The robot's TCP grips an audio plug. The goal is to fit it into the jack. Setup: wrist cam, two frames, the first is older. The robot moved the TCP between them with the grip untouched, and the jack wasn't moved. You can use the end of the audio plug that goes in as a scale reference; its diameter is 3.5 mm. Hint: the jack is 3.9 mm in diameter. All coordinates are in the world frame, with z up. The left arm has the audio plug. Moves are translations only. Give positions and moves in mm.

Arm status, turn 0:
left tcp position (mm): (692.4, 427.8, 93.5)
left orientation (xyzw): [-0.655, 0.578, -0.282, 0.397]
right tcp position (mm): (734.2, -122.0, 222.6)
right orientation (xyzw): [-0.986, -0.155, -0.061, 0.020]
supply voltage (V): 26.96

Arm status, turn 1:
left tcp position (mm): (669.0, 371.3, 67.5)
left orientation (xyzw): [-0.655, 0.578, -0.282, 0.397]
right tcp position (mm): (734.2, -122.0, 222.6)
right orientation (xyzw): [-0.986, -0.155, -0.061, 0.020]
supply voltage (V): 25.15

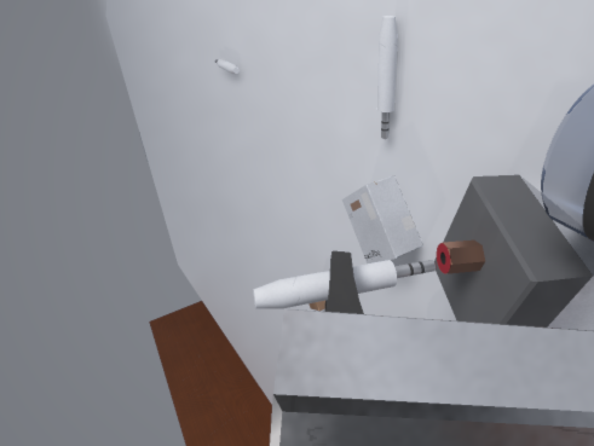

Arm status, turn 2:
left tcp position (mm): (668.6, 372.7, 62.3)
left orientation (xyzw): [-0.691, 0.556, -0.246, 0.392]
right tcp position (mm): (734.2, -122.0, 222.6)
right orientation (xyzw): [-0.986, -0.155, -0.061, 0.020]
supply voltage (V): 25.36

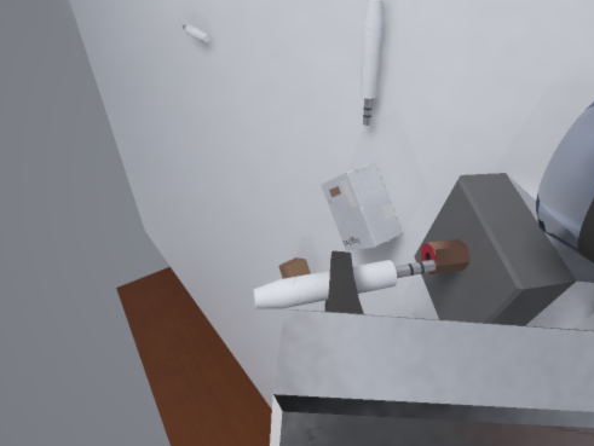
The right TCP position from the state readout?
(734.2, -122.0, 222.6)

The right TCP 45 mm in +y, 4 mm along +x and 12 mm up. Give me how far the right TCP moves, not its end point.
(4.0, 45.0, 12.0)

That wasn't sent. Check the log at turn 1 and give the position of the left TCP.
(669.0, 371.3, 67.5)
